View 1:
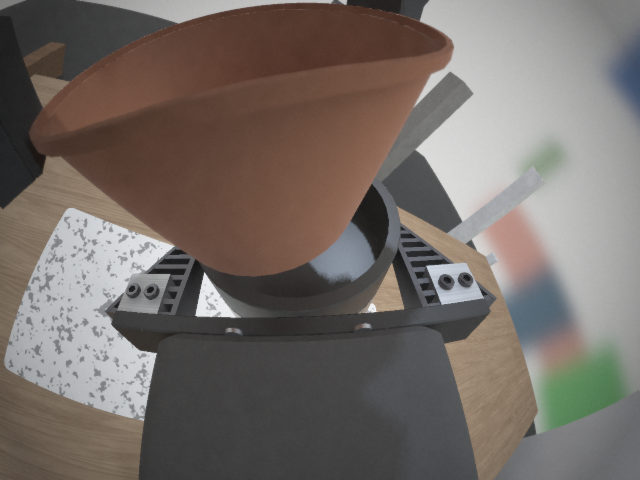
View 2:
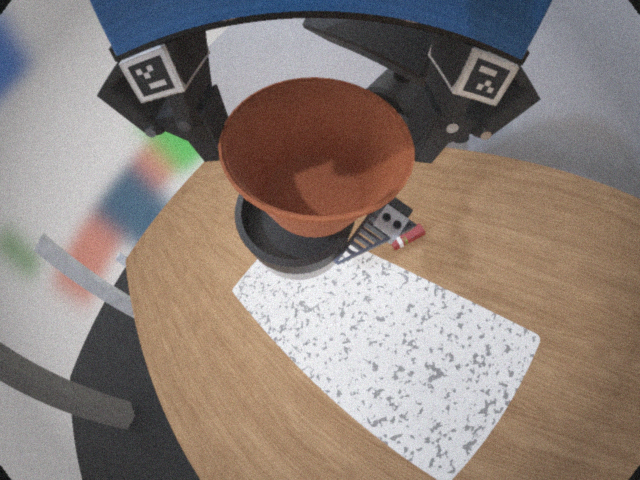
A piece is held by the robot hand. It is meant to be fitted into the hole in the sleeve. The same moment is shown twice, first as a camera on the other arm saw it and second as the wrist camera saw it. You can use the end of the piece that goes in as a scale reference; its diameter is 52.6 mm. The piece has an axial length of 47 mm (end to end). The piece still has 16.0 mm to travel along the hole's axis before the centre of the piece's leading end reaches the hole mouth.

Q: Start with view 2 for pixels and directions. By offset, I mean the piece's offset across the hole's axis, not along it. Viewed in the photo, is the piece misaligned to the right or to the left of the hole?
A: Right
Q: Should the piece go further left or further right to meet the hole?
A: left
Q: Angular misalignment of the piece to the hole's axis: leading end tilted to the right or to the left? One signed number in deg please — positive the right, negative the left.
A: -3
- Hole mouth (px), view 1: (295, 210)
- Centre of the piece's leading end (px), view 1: (262, 193)
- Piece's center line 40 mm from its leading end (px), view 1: (235, 54)
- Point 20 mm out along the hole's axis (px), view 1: (293, 164)
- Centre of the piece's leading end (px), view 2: (313, 191)
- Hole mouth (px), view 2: (294, 205)
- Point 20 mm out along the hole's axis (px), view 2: (291, 188)
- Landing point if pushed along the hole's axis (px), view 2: (313, 205)
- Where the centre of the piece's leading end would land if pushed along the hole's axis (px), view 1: (268, 228)
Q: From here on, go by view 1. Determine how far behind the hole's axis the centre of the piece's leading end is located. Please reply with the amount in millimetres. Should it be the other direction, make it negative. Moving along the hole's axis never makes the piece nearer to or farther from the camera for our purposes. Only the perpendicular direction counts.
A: -6.6
